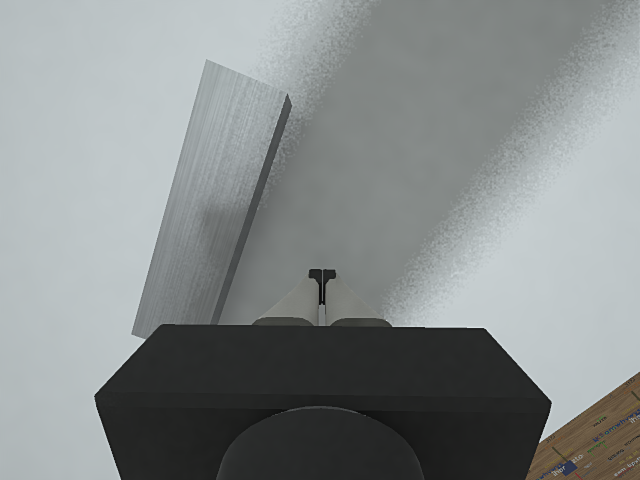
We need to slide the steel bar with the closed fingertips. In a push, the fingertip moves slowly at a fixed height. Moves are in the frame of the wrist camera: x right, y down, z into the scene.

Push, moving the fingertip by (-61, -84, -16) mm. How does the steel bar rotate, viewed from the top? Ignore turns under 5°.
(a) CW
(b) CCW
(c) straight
b
